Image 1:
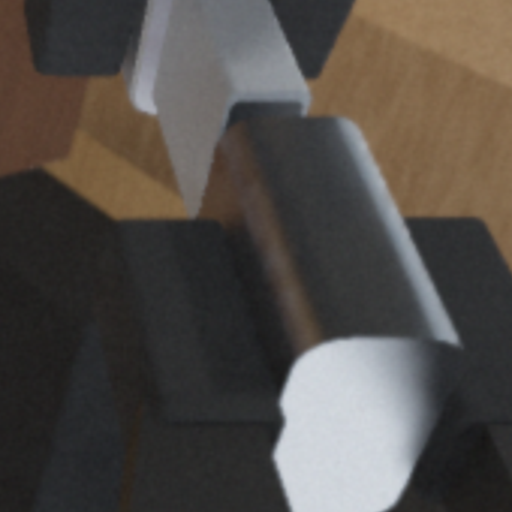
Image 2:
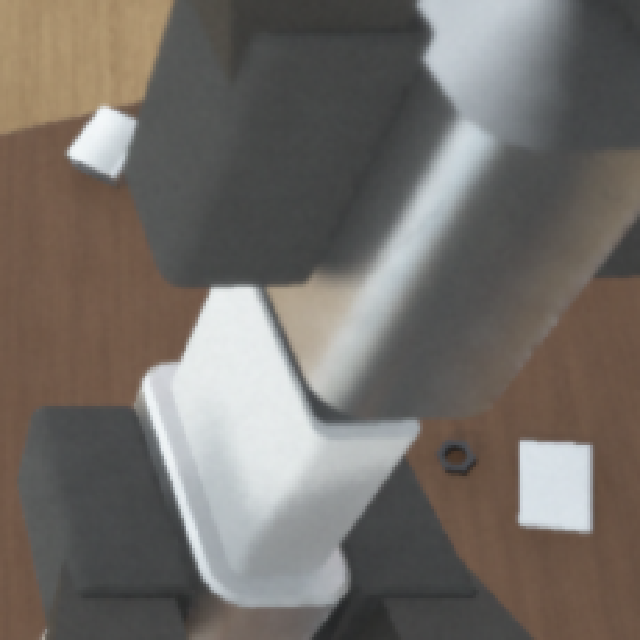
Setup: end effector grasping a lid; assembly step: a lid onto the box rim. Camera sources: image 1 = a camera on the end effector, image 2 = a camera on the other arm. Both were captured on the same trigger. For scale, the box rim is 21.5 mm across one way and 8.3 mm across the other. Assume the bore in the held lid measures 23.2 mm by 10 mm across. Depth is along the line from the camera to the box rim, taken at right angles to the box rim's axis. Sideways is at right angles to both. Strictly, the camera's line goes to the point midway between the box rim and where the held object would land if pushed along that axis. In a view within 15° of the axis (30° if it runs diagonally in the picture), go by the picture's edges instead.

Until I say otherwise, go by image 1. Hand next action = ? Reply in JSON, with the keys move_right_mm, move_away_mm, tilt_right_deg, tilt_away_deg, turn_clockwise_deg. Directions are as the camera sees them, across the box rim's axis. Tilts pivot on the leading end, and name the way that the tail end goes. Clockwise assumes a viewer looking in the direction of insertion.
{"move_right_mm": 0.0, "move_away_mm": 0.0, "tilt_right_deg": 0, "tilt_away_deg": 0, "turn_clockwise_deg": 0}
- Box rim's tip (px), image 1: [249, 167]
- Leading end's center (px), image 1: [265, 211]
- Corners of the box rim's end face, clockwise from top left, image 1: [229, 91], [314, 90], [266, 236], [190, 236]
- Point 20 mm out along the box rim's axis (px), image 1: [306, 322]
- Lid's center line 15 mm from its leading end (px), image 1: [309, 332]
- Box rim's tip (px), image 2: [320, 326]
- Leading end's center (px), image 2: [347, 277]
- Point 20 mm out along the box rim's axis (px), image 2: [418, 146]
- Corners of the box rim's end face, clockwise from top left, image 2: [229, 232], [323, 229], [425, 436], [316, 439]
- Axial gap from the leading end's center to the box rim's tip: 6.2 mm
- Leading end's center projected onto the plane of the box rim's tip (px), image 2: [320, 326]
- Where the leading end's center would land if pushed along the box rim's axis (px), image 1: [249, 167]
